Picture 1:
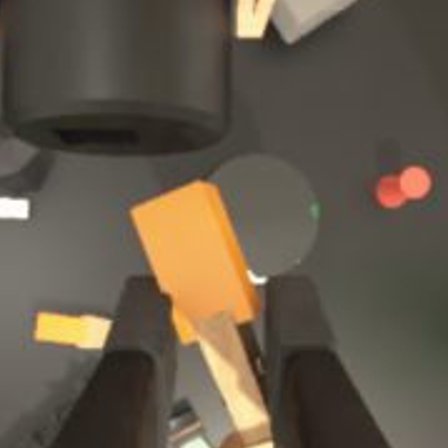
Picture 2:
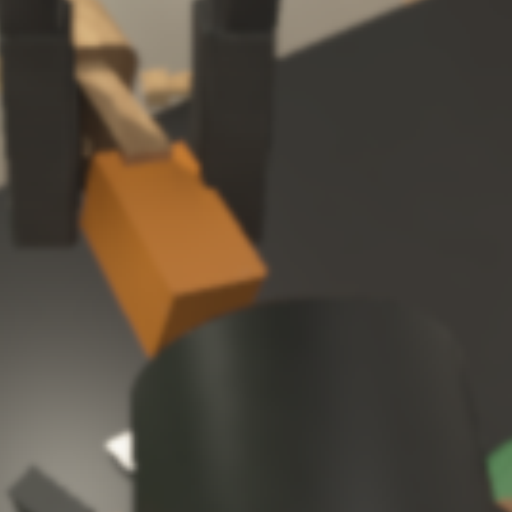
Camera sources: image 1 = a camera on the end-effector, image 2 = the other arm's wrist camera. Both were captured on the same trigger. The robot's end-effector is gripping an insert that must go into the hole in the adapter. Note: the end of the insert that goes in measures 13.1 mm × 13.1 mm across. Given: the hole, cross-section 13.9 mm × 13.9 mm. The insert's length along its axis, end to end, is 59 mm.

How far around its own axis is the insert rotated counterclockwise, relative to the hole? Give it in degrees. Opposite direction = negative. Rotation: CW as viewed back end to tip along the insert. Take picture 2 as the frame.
11
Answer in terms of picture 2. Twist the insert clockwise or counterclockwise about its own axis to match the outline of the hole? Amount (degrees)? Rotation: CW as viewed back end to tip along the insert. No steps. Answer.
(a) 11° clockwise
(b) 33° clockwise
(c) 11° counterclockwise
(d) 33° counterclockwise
a
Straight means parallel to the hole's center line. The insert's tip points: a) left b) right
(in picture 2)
b
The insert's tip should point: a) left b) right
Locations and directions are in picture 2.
a
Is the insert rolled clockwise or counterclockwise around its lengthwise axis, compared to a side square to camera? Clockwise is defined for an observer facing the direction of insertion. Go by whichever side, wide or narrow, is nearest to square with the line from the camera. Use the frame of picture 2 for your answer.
counterclockwise
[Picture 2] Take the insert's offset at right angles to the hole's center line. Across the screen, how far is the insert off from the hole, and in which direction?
12.9 mm to the left
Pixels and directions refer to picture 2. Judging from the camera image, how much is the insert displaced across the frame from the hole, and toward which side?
12.9 mm toward the left
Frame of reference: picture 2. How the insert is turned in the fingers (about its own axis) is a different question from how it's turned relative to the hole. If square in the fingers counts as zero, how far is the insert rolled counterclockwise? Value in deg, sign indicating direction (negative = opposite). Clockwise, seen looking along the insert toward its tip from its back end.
11
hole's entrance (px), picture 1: [99, 137]
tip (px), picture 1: [174, 196]
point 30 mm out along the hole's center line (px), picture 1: [99, 310]
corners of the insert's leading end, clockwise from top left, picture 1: [132, 208], [199, 180], [212, 185], [151, 211]
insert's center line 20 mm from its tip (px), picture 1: [215, 302]
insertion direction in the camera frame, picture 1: [0.00, -1.00, -0.03]
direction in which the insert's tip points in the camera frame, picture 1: [-0.36, -0.93, -0.03]
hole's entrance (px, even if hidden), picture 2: [324, 382]
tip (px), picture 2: [208, 317]
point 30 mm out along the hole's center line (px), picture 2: [290, 194]
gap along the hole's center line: 10.1 mm
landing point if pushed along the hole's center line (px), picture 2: [214, 388]
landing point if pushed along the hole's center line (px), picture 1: [174, 138]
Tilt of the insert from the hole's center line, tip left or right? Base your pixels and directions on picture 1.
left
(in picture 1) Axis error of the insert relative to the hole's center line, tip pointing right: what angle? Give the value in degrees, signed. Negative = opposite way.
-21
